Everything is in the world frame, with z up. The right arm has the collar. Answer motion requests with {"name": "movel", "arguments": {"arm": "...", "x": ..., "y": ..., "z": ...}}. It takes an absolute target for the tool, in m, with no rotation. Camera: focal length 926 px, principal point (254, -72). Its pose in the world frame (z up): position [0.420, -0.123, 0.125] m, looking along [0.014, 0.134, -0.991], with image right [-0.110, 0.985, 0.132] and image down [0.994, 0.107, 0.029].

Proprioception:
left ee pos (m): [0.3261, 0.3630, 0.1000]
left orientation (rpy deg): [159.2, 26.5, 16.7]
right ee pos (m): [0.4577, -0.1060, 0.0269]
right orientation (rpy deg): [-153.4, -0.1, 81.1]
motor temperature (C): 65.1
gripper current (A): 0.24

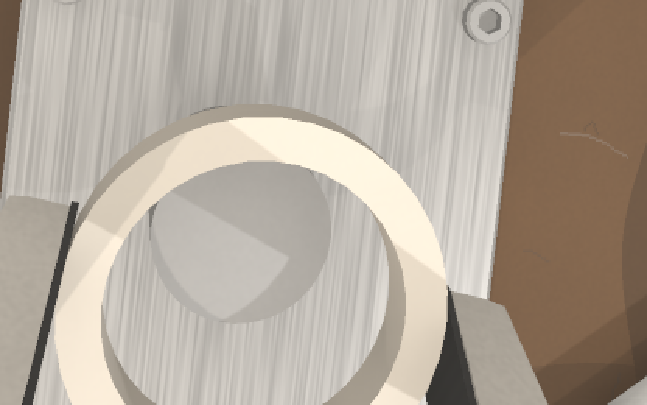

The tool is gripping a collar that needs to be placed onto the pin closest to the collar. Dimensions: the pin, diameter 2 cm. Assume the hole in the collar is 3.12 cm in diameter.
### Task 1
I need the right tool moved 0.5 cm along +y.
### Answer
{"name": "movel", "arguments": {"arm": "right", "x": 0.4577, "y": -0.1010, "z": 0.0269}}
